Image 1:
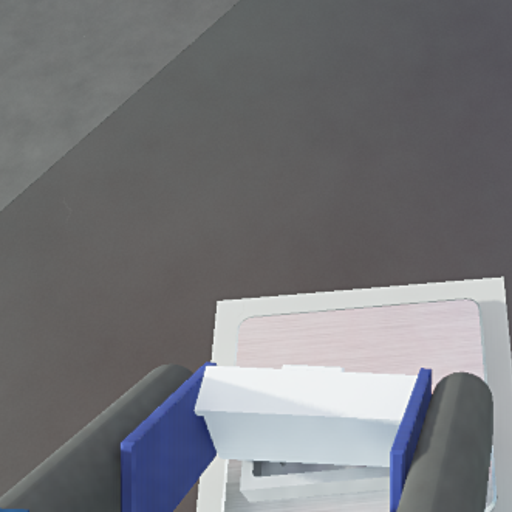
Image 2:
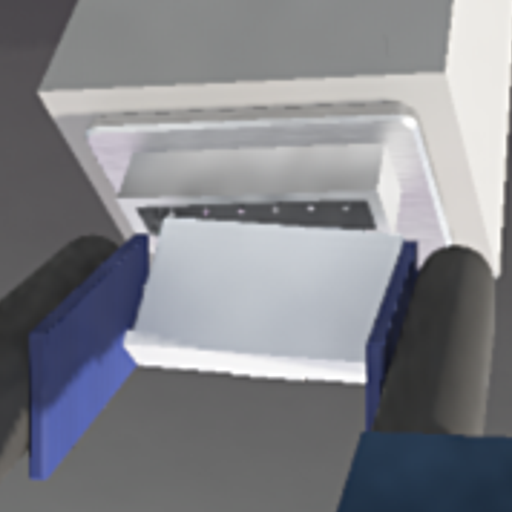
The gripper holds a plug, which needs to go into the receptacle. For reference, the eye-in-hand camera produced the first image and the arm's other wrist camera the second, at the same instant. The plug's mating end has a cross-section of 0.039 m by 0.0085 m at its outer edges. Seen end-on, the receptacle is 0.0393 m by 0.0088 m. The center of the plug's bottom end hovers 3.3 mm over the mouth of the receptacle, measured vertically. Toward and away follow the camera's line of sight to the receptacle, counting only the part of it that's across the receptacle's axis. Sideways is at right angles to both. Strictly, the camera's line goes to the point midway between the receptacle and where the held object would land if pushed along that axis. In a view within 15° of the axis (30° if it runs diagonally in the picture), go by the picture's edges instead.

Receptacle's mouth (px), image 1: [349, 446]
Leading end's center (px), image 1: [318, 443]
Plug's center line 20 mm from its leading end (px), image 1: [308, 393]
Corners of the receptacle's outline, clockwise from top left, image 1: [255, 432], [444, 415], [446, 459], [252, 477]
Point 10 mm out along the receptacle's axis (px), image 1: [343, 430]
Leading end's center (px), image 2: [287, 235]
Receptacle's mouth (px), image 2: [256, 218]
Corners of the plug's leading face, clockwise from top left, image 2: [163, 216], [404, 232], [408, 254], [175, 238]
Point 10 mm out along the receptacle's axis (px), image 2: [242, 273]
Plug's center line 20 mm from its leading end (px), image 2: [261, 363]
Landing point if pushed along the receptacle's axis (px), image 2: [290, 217]
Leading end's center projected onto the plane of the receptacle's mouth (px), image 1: [321, 448]

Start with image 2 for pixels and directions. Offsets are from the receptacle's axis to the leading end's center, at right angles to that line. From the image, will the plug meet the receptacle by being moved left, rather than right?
Yes

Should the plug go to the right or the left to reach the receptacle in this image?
The left

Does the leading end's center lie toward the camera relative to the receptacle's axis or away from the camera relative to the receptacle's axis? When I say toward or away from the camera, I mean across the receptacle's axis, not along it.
Toward

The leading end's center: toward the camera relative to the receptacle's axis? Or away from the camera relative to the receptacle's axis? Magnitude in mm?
Toward, 2 mm

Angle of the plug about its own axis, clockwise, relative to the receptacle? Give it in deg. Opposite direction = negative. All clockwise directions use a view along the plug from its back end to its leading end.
7

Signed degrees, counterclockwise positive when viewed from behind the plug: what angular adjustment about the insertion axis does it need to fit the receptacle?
+7

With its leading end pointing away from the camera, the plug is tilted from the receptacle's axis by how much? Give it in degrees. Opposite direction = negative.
-10

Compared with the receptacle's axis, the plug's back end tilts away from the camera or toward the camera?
Away
